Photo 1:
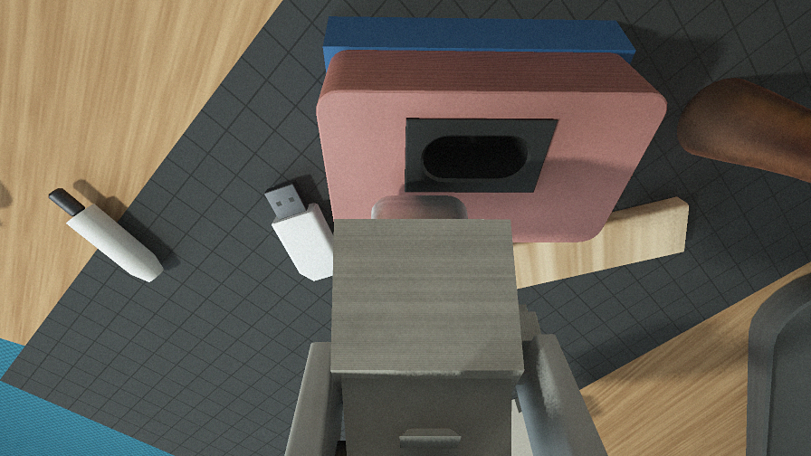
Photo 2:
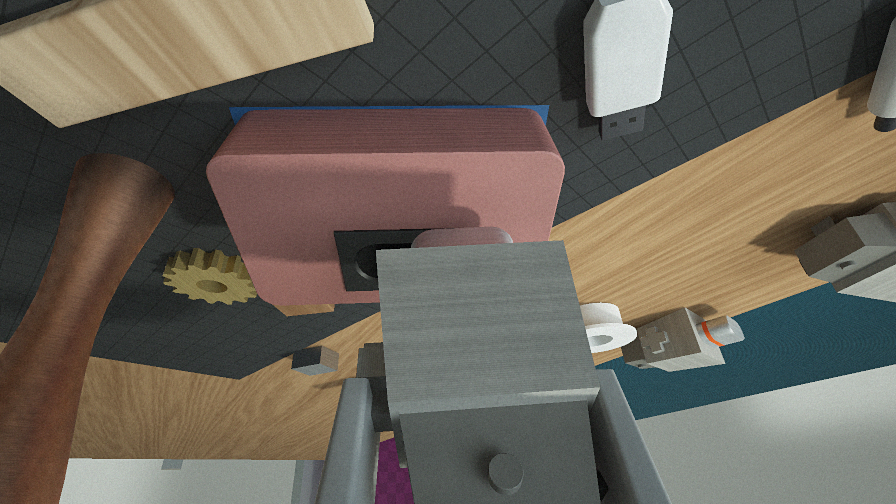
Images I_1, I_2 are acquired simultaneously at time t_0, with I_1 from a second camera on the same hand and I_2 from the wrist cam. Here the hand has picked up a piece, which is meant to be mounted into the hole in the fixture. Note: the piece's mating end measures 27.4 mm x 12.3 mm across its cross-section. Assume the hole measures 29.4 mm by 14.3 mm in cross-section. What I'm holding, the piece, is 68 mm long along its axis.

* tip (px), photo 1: x=418, y=210
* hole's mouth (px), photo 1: x=475, y=159
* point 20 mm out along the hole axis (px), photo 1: x=487, y=208
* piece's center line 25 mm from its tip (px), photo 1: x=421, y=281
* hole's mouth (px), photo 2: x=406, y=263
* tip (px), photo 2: x=461, y=245
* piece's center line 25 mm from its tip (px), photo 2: x=472, y=315
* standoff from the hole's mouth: 7.0 mm
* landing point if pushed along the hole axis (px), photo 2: x=459, y=228
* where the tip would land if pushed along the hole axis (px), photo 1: x=417, y=194
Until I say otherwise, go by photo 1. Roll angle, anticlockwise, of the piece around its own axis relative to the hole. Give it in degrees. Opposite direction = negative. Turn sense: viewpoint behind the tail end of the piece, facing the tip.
1
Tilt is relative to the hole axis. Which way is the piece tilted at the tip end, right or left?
Right
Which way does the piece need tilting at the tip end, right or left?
Left
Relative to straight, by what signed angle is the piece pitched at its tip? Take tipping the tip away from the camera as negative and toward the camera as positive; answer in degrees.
+2°
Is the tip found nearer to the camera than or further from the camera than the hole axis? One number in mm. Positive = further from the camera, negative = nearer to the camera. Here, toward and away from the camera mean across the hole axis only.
9.2
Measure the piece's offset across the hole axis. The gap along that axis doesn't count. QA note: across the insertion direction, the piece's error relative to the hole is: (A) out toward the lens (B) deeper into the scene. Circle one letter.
B
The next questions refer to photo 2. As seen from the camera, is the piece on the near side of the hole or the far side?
near
